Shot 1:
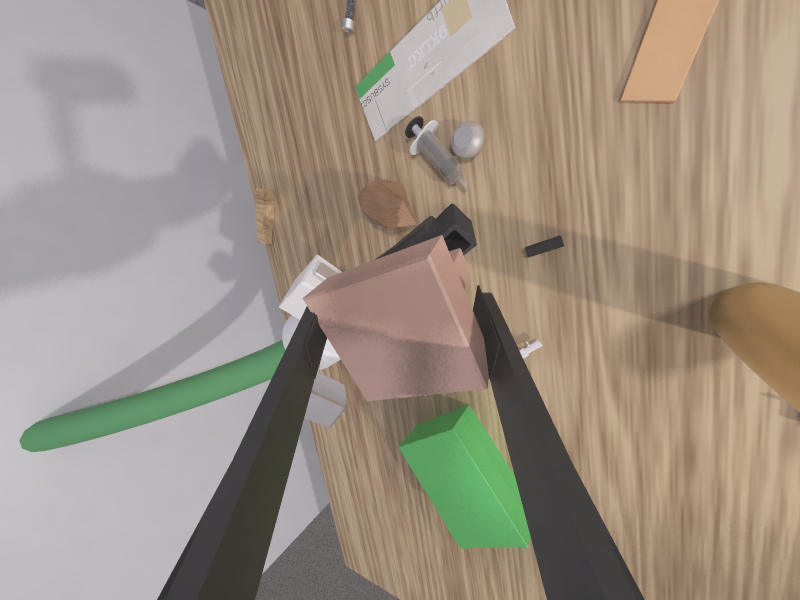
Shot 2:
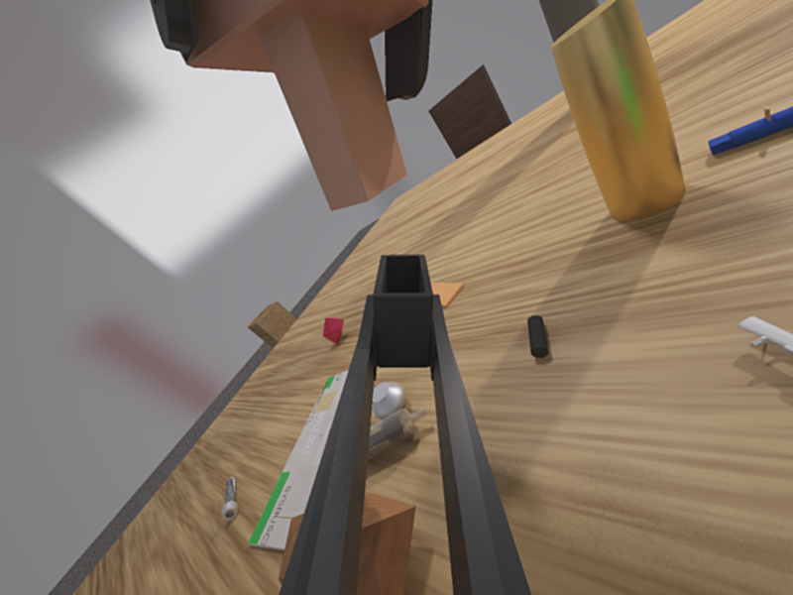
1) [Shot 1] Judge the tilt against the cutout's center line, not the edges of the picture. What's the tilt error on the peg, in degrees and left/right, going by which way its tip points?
13° right
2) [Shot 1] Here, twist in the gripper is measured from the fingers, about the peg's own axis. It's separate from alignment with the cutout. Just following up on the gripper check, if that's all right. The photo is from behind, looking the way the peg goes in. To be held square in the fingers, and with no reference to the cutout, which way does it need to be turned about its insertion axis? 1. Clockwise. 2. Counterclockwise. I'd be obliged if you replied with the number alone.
1
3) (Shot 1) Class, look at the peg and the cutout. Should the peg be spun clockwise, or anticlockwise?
anticlockwise
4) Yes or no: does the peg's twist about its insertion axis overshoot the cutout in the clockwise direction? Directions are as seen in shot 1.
Yes
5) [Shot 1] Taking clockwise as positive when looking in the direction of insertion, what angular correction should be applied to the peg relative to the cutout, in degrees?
-21°
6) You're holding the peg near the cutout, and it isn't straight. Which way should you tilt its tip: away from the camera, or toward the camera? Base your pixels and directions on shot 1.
toward
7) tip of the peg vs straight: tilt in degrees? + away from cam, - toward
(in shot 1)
+11°
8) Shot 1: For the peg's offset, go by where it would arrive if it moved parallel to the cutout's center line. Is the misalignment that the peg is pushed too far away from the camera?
No
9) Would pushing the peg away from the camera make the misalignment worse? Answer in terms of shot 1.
No
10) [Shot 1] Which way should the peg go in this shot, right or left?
It should go right.
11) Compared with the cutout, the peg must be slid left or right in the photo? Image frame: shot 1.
Right
